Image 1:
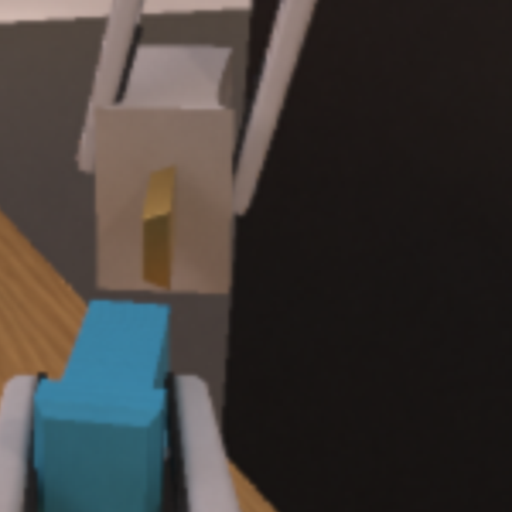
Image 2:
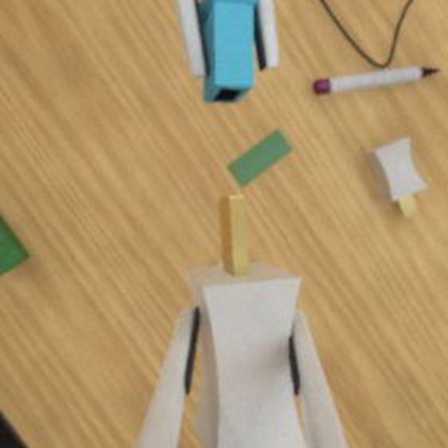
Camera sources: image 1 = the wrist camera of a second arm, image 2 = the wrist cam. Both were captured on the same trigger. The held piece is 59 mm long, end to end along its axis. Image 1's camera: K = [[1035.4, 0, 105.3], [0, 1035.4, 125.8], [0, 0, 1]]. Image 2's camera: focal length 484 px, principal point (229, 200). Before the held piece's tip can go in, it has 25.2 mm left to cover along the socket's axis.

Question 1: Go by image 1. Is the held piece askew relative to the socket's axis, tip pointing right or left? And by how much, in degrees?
right, 3 deg

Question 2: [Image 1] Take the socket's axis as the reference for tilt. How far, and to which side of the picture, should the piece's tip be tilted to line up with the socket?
3° to the left

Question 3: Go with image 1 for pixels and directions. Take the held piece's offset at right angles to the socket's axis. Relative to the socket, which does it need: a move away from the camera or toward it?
away

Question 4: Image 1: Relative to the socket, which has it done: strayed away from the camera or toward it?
toward
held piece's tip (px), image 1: (155, 251)
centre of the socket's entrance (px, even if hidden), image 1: (130, 371)
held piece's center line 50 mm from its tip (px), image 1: (173, 138)
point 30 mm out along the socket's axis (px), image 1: (157, 263)
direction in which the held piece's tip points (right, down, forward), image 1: [-0.11, 0.30, -0.95]
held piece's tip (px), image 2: (231, 196)
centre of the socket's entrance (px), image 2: (227, 95)
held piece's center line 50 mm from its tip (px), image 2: (244, 405)
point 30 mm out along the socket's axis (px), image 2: (229, 216)
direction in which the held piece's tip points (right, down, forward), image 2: [-0.06, -1.00, 0.01]
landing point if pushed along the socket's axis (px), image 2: (229, 91)
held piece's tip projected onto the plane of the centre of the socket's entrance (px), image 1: (132, 339)
